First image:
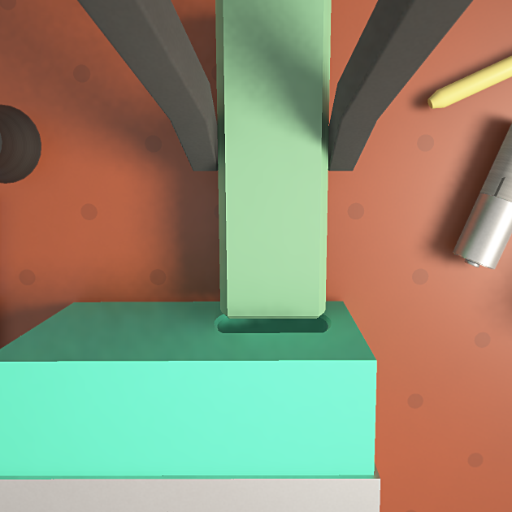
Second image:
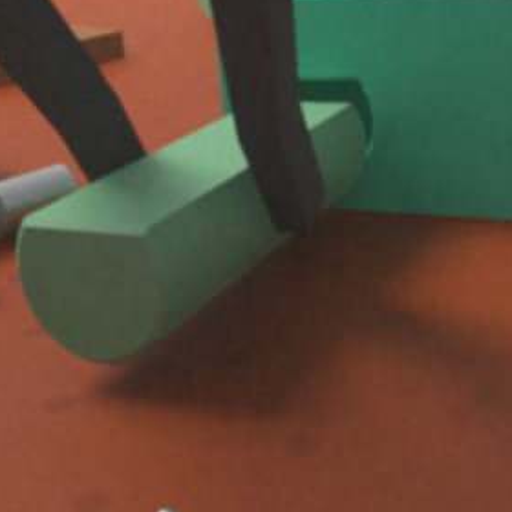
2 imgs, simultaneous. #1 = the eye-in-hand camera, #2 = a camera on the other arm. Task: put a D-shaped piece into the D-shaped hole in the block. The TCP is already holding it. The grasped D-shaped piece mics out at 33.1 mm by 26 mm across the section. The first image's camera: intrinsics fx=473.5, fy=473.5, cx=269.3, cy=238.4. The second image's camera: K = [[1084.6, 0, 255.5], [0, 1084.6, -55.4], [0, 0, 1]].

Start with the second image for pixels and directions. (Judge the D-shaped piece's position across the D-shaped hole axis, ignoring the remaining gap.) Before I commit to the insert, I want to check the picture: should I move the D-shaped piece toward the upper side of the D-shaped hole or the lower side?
Move it toward the upper side in the picture.

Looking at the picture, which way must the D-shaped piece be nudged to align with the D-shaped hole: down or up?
Up

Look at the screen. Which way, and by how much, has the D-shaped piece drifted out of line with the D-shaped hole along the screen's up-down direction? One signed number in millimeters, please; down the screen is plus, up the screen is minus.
+5 mm
